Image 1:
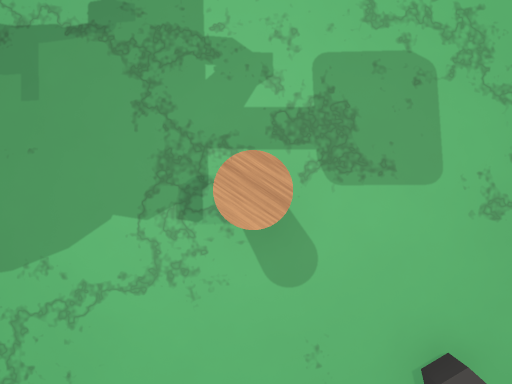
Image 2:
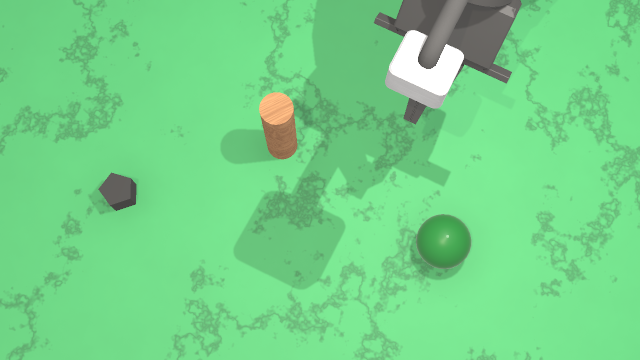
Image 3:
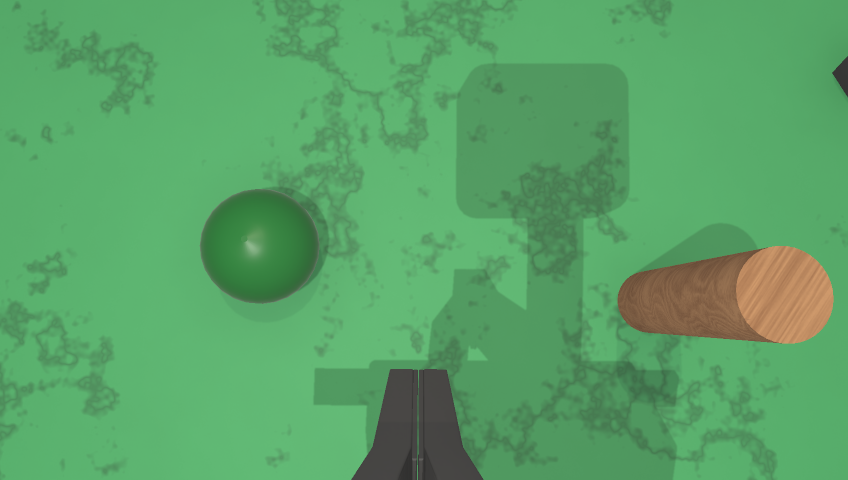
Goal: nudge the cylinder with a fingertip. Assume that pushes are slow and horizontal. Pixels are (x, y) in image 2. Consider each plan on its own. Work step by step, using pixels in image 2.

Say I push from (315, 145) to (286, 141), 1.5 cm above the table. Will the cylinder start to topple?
Center of mass: (279, 127)
The push is 1.5 cm up, and the edge of the base is 1.7 cm past the center of mass.
Tipping takes table friction over about 1.1, and most tables have less.
Answer: No

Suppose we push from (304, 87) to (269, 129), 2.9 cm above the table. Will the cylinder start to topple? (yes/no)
Center of mass: (279, 127)
The push is 2.9 cm up, and the edge of the base is 1.7 cm past the center of mass.
Tipping takes table friction over about 0.6, and most tables have less.
Answer: no

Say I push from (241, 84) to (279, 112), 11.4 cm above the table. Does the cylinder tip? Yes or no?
Center of mass: (279, 127)
The push is 11.4 cm up, and the edge of the base is 1.7 cm past the center of mass.
Tipping takes table friction over about 0.1, and most tables have more.
Answer: Yes
